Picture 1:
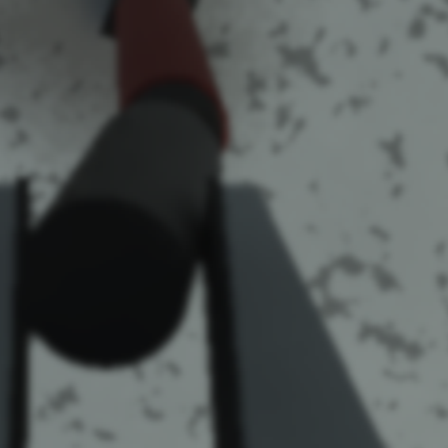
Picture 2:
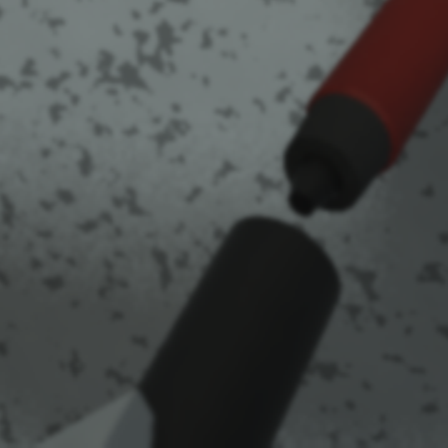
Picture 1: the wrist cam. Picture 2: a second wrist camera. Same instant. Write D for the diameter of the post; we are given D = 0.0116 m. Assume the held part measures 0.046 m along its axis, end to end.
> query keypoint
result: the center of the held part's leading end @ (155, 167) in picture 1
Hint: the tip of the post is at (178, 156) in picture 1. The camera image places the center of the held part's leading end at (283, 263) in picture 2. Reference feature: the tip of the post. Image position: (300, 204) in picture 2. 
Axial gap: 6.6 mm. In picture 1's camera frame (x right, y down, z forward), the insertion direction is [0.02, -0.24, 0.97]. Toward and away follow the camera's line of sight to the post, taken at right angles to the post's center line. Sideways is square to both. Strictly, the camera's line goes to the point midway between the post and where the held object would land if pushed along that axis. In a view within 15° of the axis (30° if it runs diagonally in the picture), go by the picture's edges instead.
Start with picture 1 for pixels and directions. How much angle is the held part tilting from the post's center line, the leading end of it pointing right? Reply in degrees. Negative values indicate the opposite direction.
6.8
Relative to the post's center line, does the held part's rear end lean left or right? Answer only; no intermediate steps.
Left
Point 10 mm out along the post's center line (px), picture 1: (182, 177)
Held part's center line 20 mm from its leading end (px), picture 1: (136, 209)
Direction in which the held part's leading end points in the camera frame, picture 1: [0.14, -0.22, 0.97]
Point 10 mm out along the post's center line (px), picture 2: (259, 263)
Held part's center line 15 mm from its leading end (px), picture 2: (222, 380)
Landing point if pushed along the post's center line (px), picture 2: (310, 224)
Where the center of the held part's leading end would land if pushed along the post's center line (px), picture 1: (154, 153)
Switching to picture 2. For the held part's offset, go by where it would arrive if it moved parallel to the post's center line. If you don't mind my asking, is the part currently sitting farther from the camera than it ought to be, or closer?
farther
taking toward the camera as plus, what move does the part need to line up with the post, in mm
+1.6 mm
